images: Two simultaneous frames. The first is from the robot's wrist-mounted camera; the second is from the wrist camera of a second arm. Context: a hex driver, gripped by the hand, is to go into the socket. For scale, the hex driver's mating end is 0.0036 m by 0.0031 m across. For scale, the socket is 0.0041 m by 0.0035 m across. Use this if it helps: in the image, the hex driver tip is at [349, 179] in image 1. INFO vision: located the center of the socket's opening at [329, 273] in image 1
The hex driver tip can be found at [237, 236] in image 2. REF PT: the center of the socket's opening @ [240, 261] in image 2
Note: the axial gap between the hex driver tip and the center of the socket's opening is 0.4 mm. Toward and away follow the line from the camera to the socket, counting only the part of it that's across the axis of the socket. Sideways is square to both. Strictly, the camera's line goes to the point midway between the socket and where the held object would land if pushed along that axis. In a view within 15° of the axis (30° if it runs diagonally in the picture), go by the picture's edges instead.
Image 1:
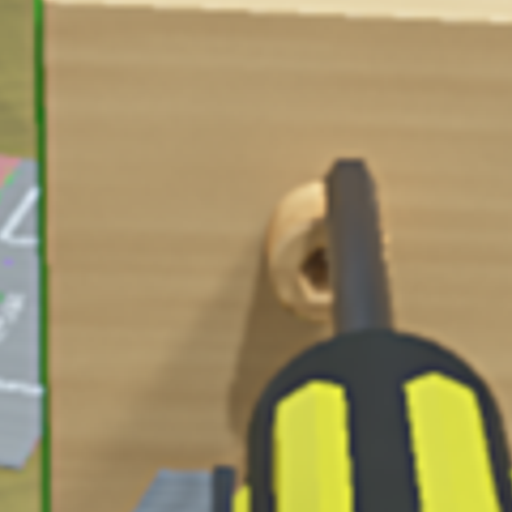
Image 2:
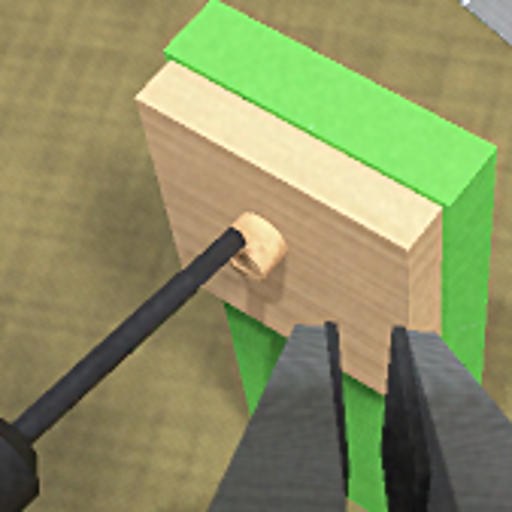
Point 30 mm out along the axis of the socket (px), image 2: [100, 423]
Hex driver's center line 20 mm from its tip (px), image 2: [135, 329]
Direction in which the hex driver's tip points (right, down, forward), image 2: [0.59, -0.65, 0.47]
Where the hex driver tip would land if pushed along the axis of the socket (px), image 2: [239, 234]
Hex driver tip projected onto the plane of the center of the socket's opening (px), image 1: [348, 177]

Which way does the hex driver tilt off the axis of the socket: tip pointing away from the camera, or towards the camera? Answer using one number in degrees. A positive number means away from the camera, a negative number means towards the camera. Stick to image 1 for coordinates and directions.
9

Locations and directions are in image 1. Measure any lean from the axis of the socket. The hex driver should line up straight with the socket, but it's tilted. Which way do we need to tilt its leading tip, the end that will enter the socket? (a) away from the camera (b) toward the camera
b

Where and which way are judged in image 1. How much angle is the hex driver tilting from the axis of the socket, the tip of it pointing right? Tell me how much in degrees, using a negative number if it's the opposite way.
1

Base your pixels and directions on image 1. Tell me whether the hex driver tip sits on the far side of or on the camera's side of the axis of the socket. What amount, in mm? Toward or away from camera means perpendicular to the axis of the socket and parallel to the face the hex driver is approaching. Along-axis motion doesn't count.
6.9 mm to the camera's side

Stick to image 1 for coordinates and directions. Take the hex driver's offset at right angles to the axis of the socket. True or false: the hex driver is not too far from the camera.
True

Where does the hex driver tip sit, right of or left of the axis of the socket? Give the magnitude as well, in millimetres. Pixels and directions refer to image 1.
2.0 mm right

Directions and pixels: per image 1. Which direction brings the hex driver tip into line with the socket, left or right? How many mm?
2.0 mm left
